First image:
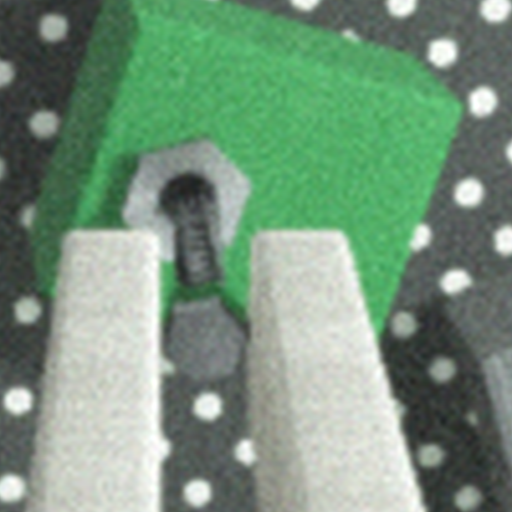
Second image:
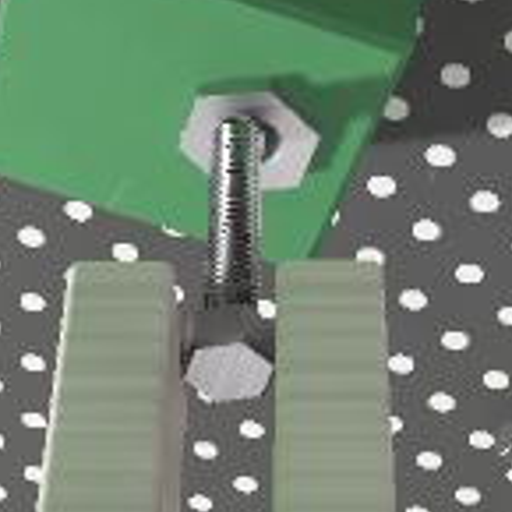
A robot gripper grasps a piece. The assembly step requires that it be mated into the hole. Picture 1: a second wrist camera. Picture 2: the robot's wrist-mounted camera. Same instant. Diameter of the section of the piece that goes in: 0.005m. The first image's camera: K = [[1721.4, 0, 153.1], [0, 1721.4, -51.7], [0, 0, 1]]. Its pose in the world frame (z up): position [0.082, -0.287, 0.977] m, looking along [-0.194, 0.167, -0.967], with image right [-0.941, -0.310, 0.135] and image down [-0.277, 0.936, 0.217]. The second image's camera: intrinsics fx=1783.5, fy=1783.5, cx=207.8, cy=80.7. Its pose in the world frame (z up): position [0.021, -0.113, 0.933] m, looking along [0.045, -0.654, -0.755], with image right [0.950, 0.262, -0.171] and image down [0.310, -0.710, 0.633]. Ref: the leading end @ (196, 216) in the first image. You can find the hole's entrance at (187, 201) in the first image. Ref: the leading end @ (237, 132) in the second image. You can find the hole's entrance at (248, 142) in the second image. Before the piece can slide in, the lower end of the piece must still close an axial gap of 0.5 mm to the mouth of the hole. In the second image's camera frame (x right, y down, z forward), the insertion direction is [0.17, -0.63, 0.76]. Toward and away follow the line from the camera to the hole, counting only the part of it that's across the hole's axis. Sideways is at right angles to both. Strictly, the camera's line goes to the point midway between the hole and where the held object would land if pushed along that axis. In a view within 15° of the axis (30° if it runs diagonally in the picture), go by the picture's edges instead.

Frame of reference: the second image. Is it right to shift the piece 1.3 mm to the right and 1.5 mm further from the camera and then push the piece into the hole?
No. Tilt the piece's back end 8 degrees to the left, pivoting on its leading end. Then make that move, and guide it straight in.
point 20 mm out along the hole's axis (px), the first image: (218, 274)
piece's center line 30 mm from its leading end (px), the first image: (204, 338)
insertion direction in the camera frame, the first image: [-0.13, -0.22, 0.97]
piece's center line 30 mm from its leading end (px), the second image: (228, 364)
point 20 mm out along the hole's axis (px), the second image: (214, 289)
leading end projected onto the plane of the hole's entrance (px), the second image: (238, 129)
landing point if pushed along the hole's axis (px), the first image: (195, 215)
